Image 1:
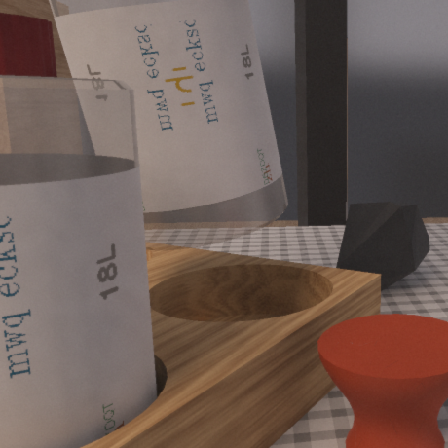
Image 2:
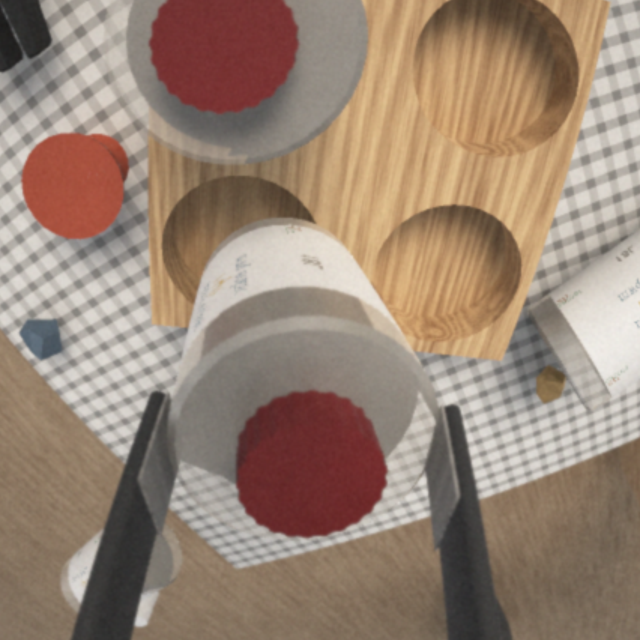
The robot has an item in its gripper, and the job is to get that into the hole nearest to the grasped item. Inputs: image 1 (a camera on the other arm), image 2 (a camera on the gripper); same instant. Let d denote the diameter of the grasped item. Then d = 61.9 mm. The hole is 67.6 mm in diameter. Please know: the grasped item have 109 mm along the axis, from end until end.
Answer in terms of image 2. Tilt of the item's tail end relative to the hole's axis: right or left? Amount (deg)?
4 degrees right

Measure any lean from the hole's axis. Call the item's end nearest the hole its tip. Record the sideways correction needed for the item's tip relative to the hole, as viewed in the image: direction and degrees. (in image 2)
Right, 4°

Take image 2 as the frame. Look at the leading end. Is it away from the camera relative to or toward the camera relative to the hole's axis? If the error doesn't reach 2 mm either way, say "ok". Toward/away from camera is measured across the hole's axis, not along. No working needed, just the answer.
Away

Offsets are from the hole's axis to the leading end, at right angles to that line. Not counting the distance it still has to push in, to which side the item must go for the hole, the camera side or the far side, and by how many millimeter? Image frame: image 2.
To the camera side, 4 mm.

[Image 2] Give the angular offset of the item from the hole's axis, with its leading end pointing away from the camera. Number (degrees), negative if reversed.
10

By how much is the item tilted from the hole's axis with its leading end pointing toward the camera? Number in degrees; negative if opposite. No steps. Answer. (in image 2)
-10

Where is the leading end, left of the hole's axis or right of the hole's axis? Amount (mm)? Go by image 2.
19 mm right
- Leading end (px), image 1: (208, 221)
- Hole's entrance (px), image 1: (242, 289)
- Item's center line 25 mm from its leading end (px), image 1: (193, 158)
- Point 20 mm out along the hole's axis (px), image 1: (240, 237)
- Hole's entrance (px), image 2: (240, 253)
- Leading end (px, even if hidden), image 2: (280, 295)
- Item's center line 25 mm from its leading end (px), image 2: (285, 321)
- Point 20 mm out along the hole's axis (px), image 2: (234, 275)
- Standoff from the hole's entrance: 23 mm
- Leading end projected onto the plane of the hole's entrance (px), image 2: (283, 268)
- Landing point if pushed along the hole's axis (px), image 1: (211, 279)
